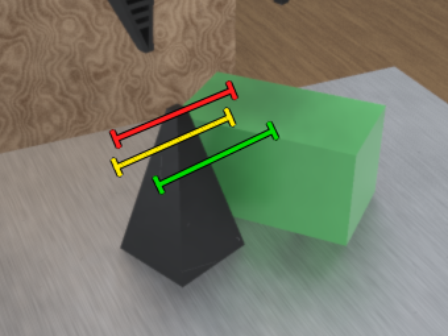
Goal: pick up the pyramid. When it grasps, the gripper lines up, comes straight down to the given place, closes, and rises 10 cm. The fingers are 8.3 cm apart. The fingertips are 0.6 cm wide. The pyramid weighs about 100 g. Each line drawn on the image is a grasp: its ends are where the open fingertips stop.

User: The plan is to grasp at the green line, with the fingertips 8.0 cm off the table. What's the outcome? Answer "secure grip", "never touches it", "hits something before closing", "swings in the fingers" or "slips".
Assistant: never touches it
